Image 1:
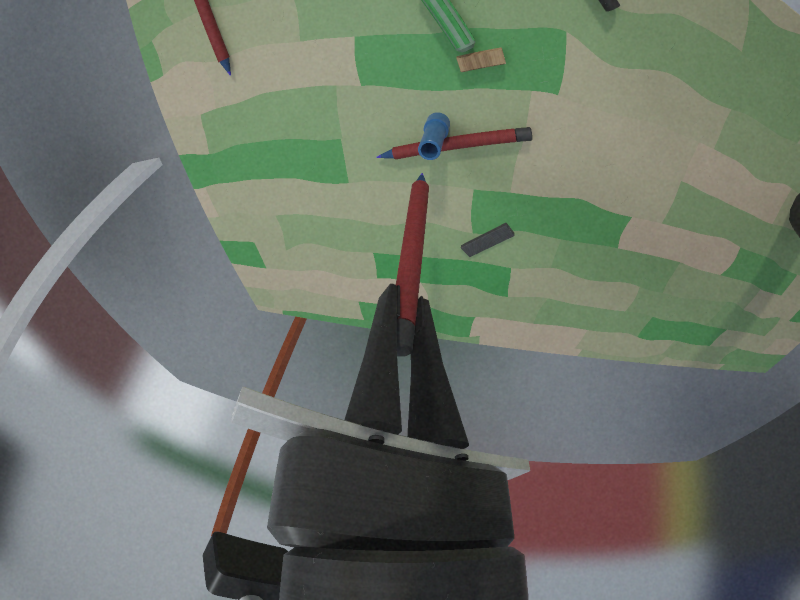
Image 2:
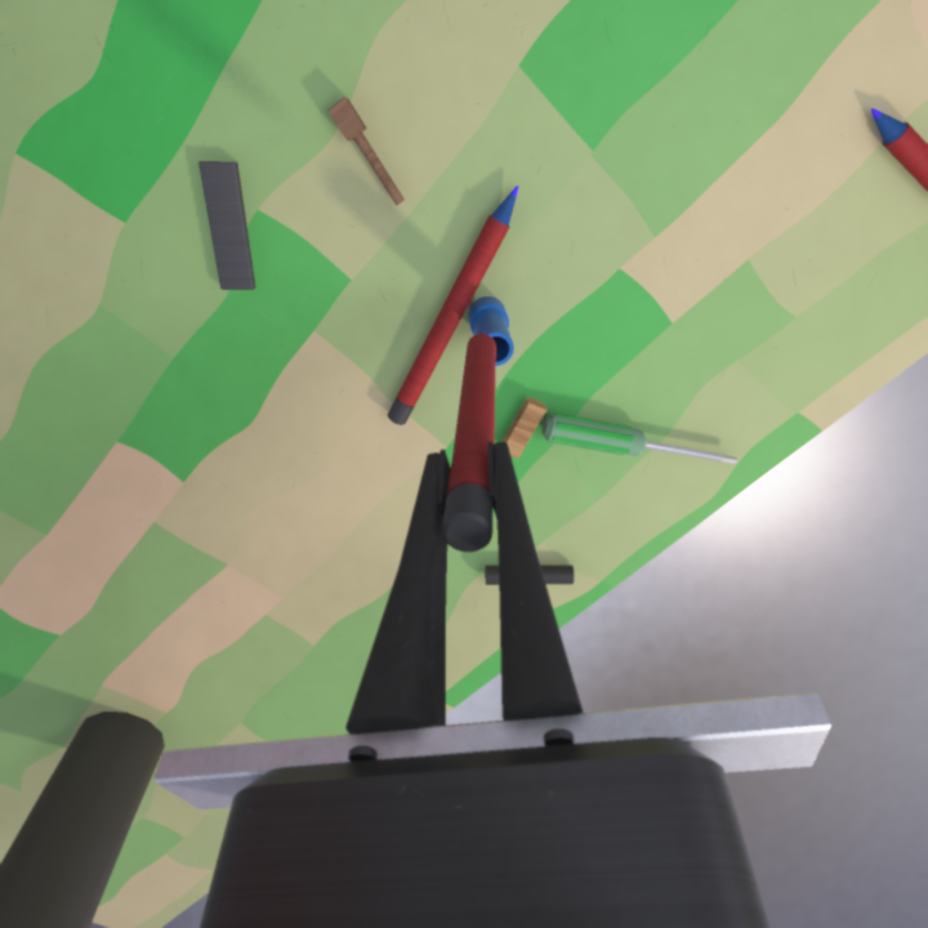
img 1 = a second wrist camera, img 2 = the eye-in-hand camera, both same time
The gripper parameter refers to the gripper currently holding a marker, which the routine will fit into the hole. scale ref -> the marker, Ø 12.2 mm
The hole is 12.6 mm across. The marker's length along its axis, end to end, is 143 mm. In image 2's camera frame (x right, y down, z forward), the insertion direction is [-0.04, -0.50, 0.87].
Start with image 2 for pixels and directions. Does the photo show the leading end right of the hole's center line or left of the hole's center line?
left

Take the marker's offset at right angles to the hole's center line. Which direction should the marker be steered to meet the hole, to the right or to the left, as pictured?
It should be steered to the right.

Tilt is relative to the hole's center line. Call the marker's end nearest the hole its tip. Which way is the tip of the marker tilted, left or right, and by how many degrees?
Right, 6 degrees

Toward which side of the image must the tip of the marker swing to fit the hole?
Left

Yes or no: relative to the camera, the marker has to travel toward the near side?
No

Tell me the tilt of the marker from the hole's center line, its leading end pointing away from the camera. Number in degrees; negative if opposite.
-1
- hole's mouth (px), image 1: (429, 150)
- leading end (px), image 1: (422, 173)
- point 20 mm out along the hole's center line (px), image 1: (425, 162)
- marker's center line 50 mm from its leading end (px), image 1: (416, 216)
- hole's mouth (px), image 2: (496, 349)
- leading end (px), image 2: (482, 332)
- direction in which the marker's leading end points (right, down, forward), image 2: [0.05, -0.53, 0.85]
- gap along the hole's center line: 12 mm
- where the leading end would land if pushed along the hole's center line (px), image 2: (480, 324)
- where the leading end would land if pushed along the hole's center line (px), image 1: (424, 165)

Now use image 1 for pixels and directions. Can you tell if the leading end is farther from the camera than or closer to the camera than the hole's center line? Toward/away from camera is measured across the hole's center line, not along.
farther

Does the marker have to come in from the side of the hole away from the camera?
Yes
